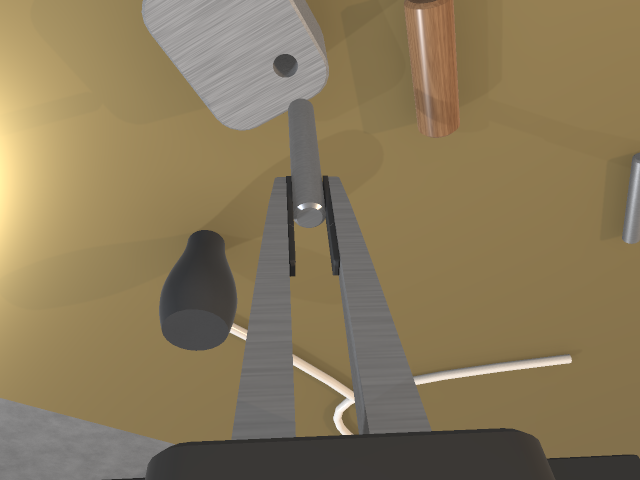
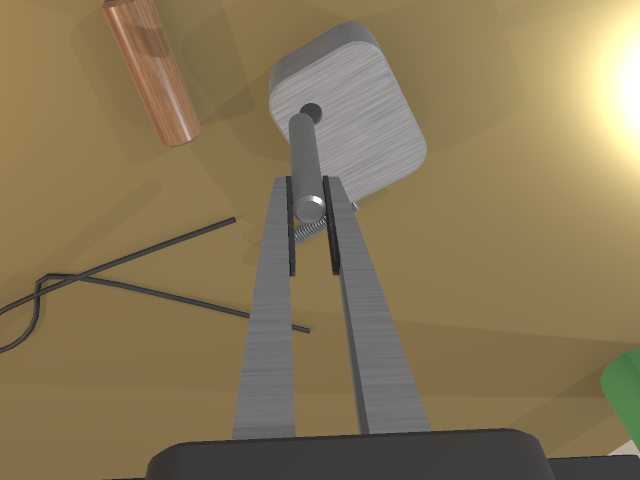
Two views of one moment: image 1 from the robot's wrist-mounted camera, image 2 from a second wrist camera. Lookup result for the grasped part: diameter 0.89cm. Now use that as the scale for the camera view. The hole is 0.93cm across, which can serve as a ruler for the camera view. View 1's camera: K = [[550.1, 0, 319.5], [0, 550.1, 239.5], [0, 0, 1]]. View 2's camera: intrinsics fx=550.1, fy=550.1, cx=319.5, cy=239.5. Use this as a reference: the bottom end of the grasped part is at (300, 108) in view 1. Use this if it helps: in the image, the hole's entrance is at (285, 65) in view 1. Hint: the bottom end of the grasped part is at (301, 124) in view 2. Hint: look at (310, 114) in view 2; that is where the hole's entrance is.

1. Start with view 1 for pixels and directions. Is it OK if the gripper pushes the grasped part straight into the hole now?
No. Shift the grasped part 4.5 mm left and 5.7 mm towards the camera. Then push it straight in.
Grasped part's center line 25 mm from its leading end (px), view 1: (303, 148)
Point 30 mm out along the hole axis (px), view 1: (287, 105)
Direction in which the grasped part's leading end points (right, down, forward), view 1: [-0.07, -0.67, 0.74]
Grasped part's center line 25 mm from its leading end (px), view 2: (304, 155)
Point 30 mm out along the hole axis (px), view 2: (315, 147)
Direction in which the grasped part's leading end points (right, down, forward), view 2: [-0.07, -0.57, 0.82]
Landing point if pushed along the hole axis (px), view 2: (298, 101)
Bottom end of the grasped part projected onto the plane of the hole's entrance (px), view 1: (298, 79)

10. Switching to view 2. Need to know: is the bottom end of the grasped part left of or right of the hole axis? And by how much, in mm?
4.1 mm left

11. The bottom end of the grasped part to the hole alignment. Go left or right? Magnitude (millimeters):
4.1 mm right
